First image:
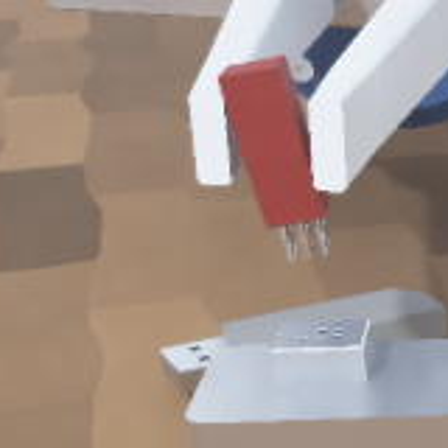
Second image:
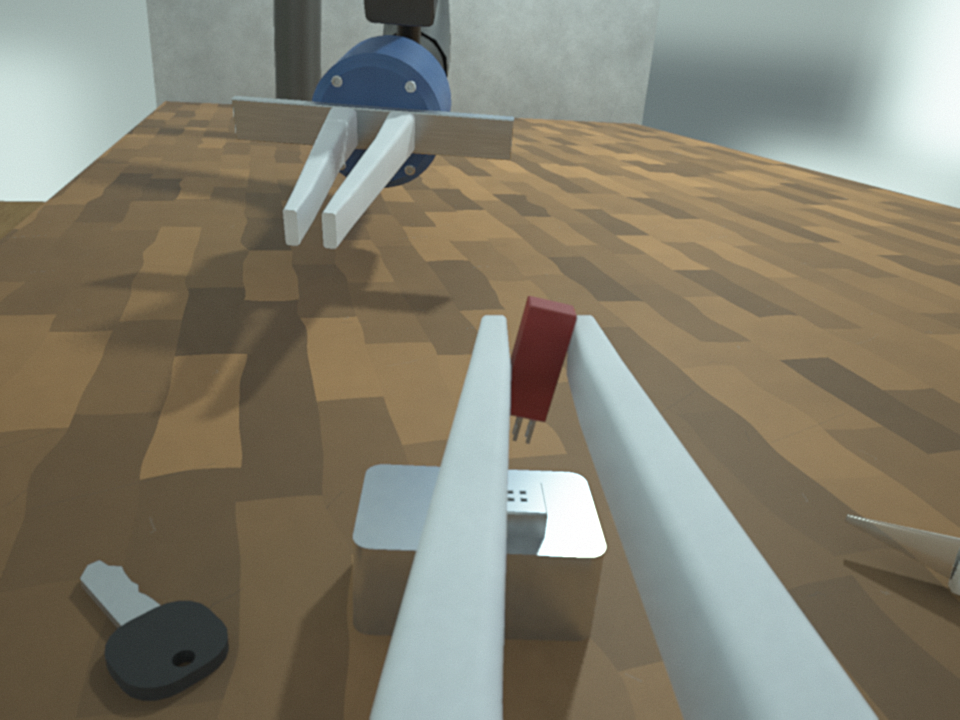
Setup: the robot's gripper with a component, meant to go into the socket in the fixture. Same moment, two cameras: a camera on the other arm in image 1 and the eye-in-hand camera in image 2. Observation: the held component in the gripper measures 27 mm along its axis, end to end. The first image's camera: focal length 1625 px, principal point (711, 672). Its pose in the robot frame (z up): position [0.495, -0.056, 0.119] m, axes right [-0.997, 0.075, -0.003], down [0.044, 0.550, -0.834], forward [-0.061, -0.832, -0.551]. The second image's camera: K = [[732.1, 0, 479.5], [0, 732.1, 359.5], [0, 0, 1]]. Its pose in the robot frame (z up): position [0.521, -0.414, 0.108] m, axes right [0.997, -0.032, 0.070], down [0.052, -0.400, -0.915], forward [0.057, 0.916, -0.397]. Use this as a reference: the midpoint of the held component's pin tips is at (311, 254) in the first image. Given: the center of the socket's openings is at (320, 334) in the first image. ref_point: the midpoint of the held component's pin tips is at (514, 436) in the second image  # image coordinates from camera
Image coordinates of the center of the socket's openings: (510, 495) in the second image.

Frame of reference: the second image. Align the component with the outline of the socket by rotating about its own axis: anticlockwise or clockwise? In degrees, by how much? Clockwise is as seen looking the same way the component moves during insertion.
Anticlockwise, 2 degrees
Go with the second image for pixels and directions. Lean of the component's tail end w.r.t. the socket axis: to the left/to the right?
Right
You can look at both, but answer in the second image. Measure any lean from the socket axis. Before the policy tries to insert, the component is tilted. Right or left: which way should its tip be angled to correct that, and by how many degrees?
Right, 9 degrees
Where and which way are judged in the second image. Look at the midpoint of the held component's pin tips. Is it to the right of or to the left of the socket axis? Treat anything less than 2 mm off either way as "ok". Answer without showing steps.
ok
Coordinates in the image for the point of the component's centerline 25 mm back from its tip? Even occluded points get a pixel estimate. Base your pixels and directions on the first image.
(256, 81)
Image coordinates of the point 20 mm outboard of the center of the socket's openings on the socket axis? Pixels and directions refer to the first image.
(302, 202)
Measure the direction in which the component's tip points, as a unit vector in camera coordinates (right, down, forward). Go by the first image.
[0.17, 0.81, 0.56]
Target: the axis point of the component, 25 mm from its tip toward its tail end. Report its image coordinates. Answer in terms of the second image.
(549, 316)
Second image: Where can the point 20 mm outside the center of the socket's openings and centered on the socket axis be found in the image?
(519, 404)
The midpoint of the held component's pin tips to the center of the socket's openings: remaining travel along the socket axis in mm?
12.7 mm
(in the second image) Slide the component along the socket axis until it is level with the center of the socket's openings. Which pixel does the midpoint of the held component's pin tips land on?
(508, 492)
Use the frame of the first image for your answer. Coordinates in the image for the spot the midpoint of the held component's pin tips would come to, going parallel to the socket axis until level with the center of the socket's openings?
(322, 336)
